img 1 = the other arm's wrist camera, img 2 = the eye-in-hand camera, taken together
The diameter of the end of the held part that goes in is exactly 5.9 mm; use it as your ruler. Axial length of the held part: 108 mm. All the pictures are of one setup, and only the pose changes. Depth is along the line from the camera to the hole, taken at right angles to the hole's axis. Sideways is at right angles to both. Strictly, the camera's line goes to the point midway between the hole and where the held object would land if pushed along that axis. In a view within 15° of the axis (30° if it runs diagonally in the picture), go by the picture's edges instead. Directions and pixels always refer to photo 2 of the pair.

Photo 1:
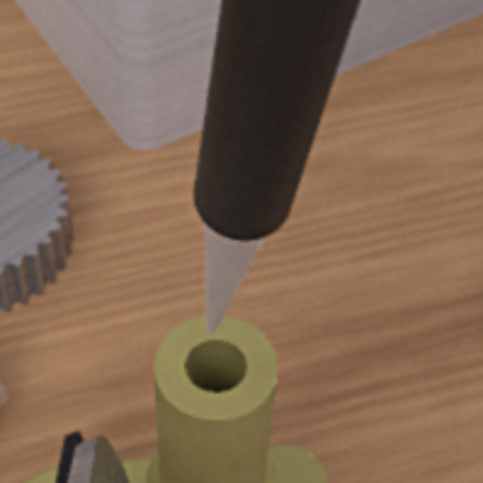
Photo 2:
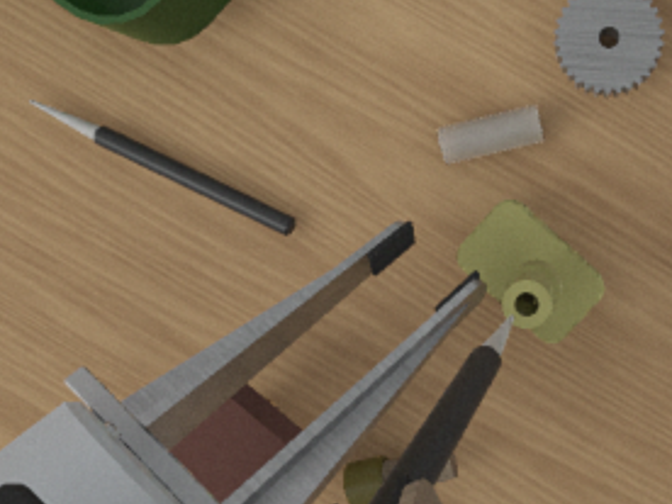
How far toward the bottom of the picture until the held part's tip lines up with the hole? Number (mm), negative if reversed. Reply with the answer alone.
-2

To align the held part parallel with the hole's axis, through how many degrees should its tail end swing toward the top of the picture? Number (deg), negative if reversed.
12.3

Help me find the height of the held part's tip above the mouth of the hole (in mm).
12 mm

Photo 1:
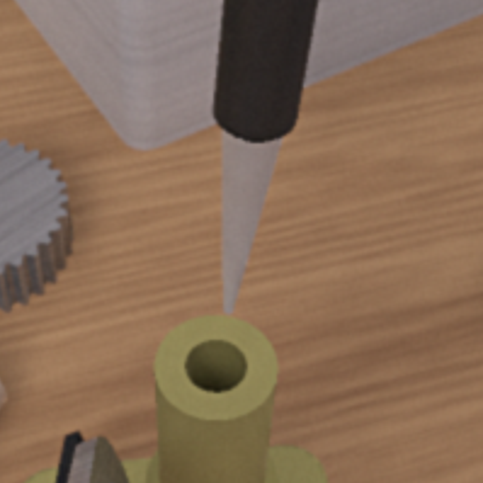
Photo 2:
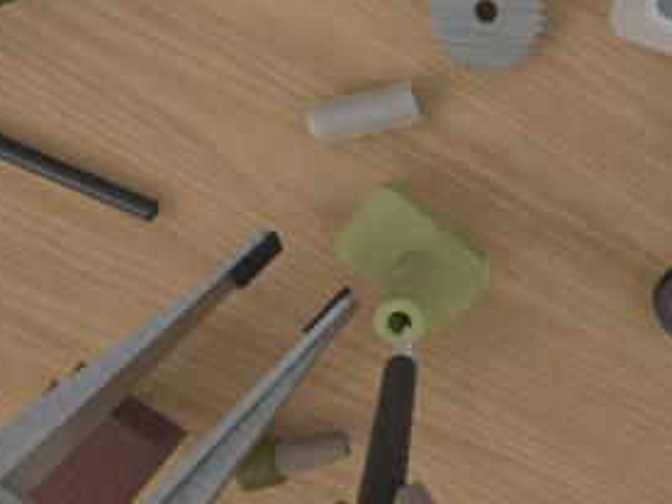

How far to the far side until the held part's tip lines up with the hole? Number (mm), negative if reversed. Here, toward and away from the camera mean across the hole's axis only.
2

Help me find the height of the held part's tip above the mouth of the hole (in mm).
7 mm

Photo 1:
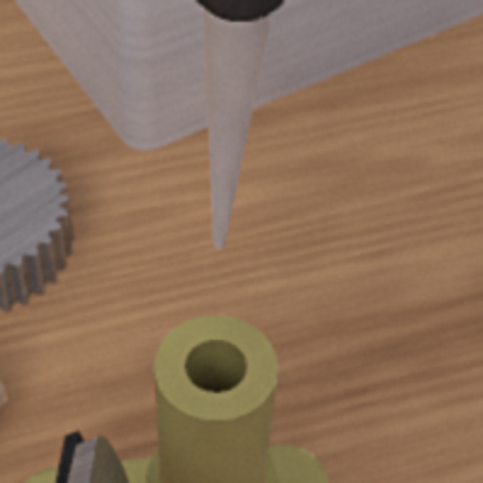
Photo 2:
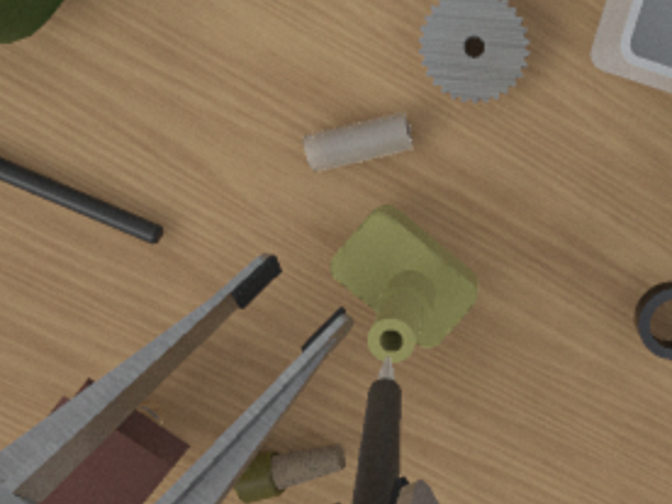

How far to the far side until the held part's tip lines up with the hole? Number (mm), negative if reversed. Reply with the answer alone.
2

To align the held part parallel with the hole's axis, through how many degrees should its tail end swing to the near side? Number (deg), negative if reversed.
-5.4

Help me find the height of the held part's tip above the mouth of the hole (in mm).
19 mm

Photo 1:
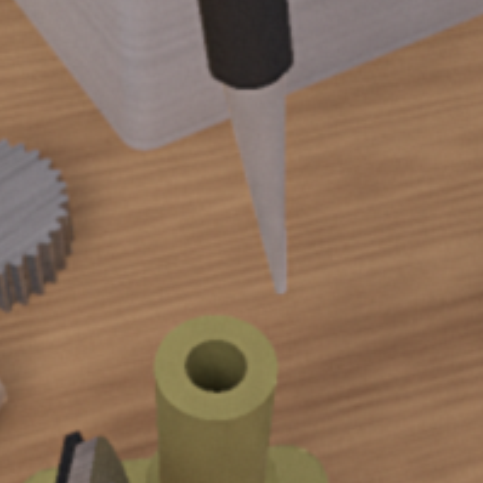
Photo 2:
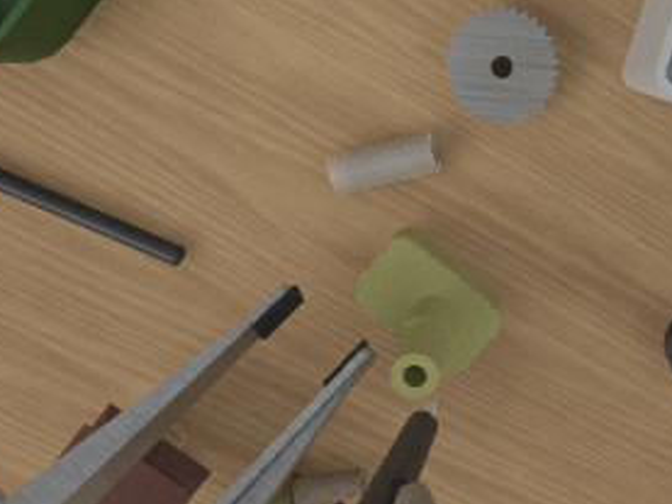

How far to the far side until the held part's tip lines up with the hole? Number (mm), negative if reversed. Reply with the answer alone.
-1

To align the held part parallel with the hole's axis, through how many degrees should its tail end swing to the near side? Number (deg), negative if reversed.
-11.8

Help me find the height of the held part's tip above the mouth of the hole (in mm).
10 mm
